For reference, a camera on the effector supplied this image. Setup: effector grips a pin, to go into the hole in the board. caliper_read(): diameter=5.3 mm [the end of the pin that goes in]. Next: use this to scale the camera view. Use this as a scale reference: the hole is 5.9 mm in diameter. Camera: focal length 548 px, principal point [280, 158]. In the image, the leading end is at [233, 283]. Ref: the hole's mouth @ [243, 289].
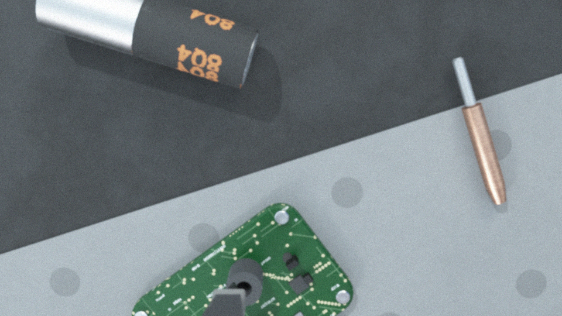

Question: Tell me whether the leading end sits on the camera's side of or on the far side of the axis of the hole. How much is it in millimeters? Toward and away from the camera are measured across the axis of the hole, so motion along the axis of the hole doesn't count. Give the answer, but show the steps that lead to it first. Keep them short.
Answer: Leading end at [233, 283], hole at [243, 289]
Gap along the axis ≈ 16.5 mm
Pushed straight in, it lands at [237, 263]
Its miss has a component of 24.1 px towards the camera
Scale that way ≈ 2.66 px/mm
Offset = 24.1 / 2.66 = 9.1 mm
Answer: camera's side, 9.1 mm

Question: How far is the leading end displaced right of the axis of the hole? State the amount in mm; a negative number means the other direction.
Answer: -3.7

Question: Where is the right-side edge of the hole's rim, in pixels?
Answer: [251, 290]

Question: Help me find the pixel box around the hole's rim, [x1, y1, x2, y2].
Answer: [235, 281, 252, 297]

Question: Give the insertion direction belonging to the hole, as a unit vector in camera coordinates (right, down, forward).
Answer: [0.00, -0.19, 0.98]

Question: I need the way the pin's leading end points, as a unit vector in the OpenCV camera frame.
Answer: [0.00, -0.27, 0.96]

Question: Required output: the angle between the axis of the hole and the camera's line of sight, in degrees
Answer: 24°
